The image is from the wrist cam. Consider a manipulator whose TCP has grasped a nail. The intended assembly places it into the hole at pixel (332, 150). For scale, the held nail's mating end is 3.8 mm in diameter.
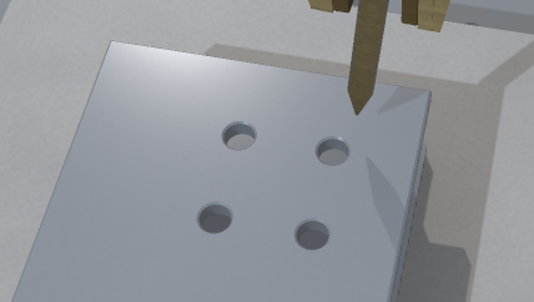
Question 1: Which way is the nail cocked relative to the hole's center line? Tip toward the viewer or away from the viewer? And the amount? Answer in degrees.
Toward, 0.7 deg
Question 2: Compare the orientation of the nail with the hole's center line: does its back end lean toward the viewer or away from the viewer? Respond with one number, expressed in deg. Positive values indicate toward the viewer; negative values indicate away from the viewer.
-0.7
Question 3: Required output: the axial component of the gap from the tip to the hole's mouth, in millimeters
4.2 mm
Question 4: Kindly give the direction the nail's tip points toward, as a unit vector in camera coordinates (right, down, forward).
[-0.12, 0.43, 0.89]
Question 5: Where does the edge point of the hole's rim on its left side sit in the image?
(317, 151)
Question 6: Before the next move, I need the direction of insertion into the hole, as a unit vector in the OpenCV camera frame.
[-0.01, 0.42, 0.91]
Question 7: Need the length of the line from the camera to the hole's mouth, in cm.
14.8 cm
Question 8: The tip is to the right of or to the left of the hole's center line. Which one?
Right
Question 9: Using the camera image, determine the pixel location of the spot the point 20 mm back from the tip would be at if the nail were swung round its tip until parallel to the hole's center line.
(354, 22)
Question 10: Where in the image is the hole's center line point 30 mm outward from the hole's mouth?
(323, 13)
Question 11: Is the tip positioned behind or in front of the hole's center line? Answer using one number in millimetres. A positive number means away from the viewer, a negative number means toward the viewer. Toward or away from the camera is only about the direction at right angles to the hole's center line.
3.5
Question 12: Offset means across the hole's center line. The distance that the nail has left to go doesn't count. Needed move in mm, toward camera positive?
3.5 mm
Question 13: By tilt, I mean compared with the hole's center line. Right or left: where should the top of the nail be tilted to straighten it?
left
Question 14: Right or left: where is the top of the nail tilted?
right
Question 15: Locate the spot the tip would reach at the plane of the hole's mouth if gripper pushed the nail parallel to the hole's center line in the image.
(357, 130)
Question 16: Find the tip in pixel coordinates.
(356, 113)
